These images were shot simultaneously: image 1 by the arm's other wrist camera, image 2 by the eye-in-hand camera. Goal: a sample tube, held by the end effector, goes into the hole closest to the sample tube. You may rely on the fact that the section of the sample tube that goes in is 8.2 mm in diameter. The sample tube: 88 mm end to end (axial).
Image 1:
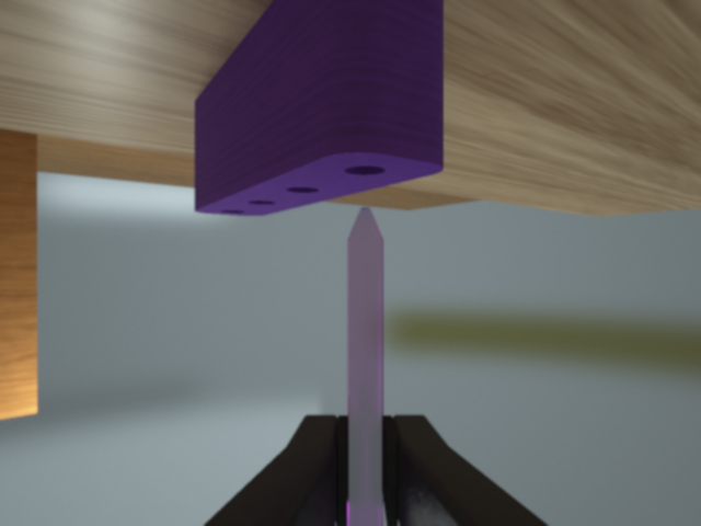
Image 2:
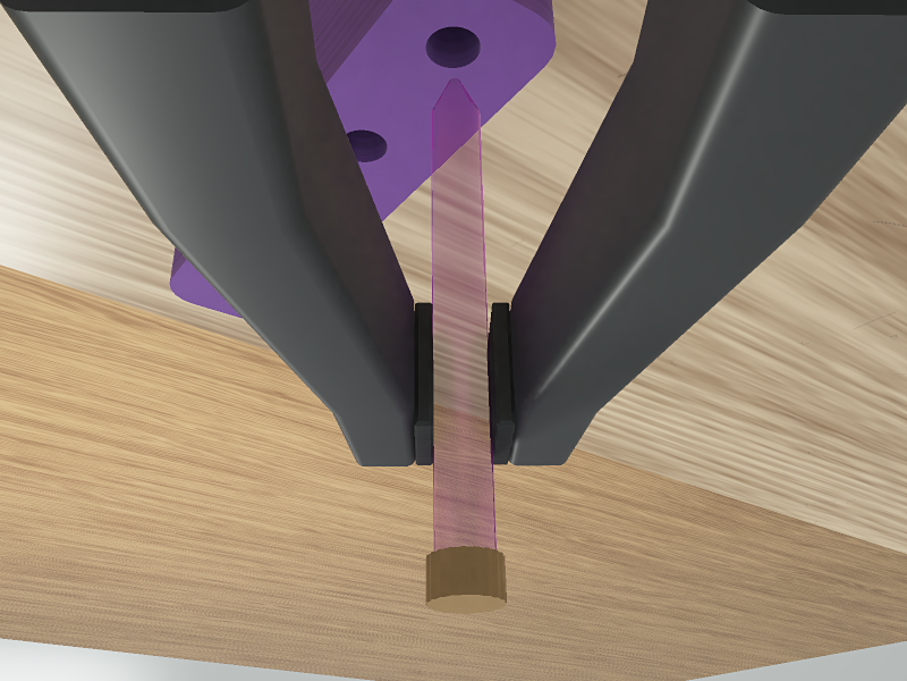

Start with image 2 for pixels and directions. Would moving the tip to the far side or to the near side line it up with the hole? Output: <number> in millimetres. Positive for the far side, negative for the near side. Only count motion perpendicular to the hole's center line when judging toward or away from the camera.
1
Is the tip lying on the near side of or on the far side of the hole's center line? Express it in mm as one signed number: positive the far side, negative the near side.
-1
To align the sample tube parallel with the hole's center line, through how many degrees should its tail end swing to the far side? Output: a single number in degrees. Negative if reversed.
0
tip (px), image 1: (365, 207)
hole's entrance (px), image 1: (364, 170)
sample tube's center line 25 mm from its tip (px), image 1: (365, 316)
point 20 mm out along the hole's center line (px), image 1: (364, 256)
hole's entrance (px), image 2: (453, 47)
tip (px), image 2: (454, 82)
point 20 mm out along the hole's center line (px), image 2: (455, 136)
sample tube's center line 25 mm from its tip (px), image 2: (457, 201)
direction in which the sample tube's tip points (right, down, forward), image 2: [-0.01, -0.88, 0.48]
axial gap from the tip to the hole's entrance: 9 mm
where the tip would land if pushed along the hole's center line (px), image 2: (453, 45)
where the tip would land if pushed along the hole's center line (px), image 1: (365, 170)
